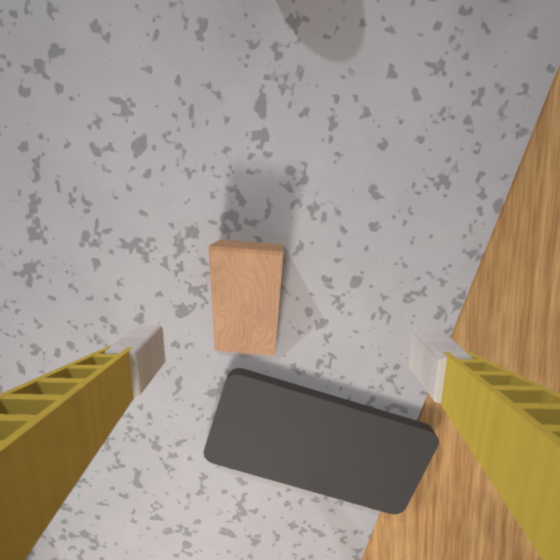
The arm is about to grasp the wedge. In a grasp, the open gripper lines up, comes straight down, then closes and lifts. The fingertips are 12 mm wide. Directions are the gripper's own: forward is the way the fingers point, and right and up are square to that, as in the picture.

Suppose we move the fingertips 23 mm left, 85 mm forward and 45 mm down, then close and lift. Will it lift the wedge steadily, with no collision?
No

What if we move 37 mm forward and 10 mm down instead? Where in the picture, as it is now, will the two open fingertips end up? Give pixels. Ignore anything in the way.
(193, 331) and (380, 334)

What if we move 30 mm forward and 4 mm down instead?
(188, 325) and (385, 327)

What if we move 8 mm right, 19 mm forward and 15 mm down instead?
(201, 357) and (408, 360)

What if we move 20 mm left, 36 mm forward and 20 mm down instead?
(152, 350) and (336, 352)
